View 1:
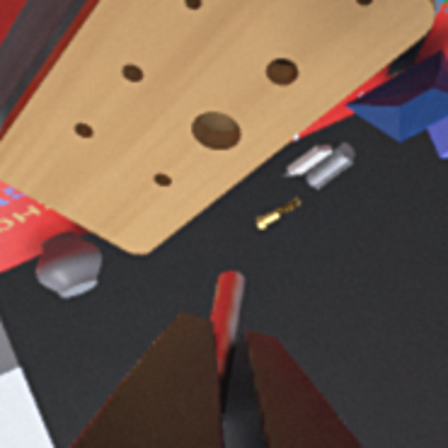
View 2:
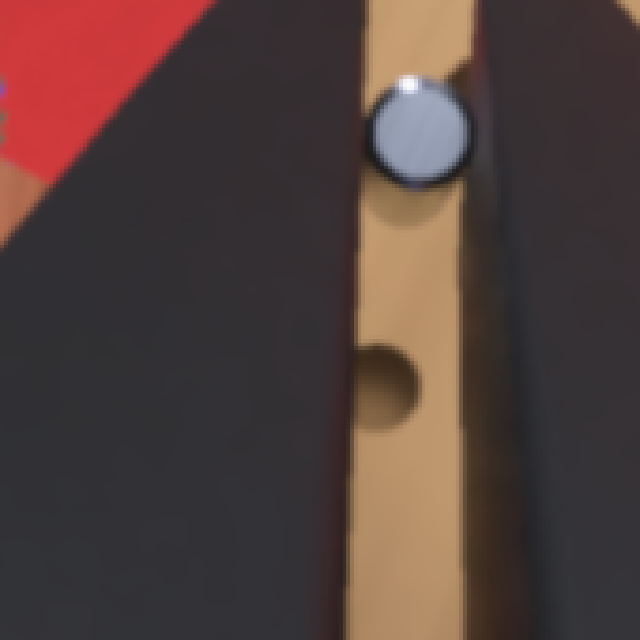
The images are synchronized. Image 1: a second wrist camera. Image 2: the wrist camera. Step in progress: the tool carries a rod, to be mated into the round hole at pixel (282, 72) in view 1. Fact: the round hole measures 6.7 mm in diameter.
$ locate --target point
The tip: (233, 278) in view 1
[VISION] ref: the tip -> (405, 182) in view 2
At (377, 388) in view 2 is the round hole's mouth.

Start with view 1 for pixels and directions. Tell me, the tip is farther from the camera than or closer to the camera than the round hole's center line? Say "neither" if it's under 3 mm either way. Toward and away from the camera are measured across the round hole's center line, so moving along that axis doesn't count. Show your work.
Tip at (233, 278), round hole at (282, 72)
Gap along the axis ≈ 42.7 mm
Pushed straight in, it lands at (262, 115)
Its miss has a component of 46.0 px farther from the camera
Scale that way ≈ 3.91 px/mm
Offset = 46.0 / 3.91 = 11.8 mm
Final answer: farther
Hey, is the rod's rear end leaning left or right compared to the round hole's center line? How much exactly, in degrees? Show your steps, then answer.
Tip at (233, 278)
10 mm back along its center line: (224, 323)
If it were straight, that would be at (224, 323)
The difference has a component of 0.0 px left
At about 5.52 px/mm, that's 0.0 / 5.52 = 0.0 mm
Its rear end leans asin(0.0 / 10) = 0° that way
Final answer: 0 deg
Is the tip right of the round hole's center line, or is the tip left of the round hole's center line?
left
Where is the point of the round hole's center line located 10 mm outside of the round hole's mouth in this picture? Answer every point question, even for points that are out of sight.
(276, 107)
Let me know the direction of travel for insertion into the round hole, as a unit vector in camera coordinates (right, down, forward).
[0.16, -0.88, 0.45]
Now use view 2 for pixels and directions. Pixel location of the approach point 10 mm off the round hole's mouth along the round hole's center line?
(378, 388)
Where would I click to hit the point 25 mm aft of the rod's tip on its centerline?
(417, 142)
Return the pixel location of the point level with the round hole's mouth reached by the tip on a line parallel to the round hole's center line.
(391, 226)
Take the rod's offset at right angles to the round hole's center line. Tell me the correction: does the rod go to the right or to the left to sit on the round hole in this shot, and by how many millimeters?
To the left, 1.1 millimeters
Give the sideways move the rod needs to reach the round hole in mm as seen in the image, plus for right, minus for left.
-1.1 mm
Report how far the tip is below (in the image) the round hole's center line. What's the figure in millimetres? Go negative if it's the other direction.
-12.0
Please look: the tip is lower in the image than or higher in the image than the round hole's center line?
higher
